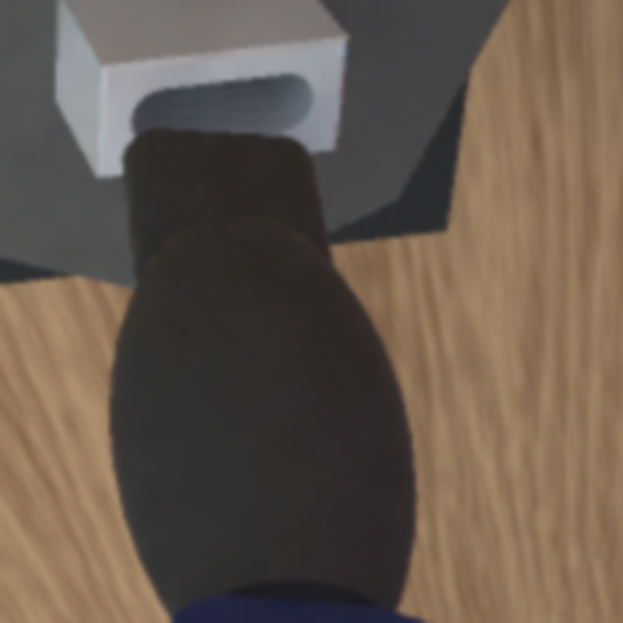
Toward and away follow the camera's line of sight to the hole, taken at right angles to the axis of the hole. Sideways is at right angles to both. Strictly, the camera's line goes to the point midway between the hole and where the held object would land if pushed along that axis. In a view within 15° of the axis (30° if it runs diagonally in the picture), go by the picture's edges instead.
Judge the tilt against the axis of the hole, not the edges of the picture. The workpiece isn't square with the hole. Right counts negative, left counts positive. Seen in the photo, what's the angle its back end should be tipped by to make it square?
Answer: -14°

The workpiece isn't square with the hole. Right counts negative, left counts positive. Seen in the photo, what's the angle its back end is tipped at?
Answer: 14°

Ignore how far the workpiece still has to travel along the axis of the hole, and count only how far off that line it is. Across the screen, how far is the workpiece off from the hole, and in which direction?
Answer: 2.0 mm to the left

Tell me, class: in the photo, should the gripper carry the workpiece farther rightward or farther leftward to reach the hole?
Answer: It should carry it farther rightward.

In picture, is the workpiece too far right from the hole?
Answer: No

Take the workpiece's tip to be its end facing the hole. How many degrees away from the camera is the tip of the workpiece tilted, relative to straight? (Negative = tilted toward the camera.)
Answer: -3°

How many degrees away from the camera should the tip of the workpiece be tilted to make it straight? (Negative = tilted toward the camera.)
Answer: 3°

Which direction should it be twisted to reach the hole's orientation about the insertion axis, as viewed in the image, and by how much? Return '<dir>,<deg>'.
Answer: counterclockwise,6
